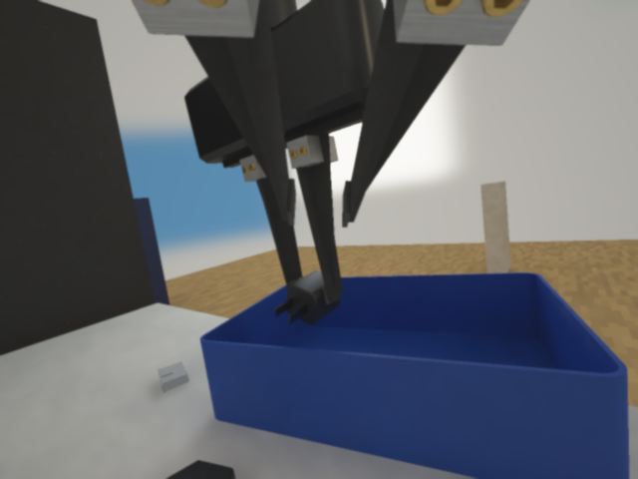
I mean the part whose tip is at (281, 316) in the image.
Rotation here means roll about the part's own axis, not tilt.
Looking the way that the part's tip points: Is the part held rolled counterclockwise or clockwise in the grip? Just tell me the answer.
counterclockwise
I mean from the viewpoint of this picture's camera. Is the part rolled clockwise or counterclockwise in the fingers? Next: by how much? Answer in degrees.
clockwise, 18.1°
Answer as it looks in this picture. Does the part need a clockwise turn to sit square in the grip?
no
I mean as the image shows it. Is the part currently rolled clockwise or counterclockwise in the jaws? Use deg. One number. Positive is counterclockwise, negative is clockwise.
-18.1
